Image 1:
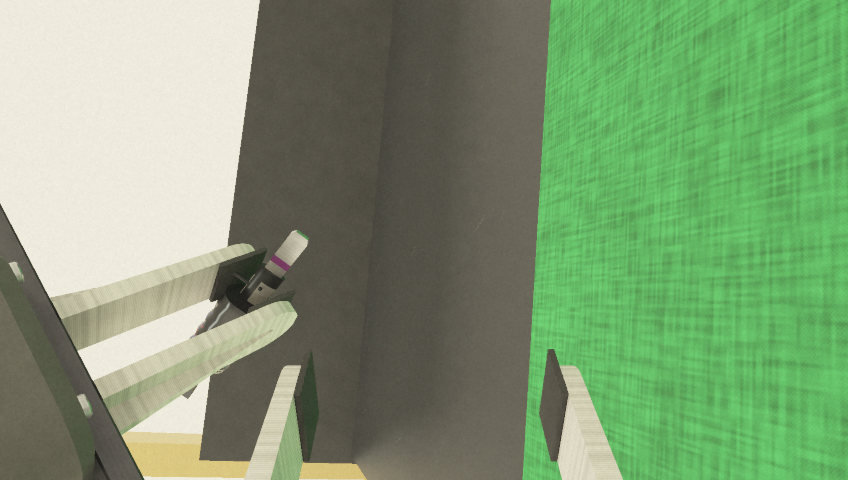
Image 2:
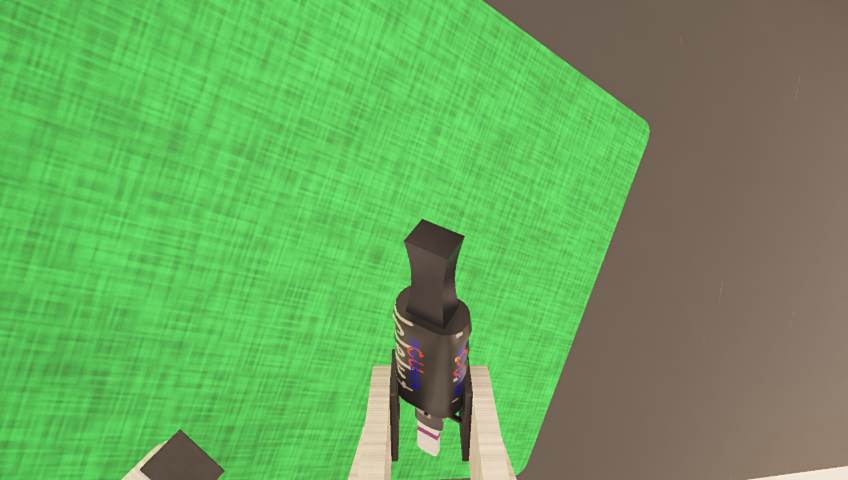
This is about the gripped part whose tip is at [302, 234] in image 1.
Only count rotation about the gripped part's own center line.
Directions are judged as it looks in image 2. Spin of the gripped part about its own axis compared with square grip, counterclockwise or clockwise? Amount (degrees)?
clockwise, 30°
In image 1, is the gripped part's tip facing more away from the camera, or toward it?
toward
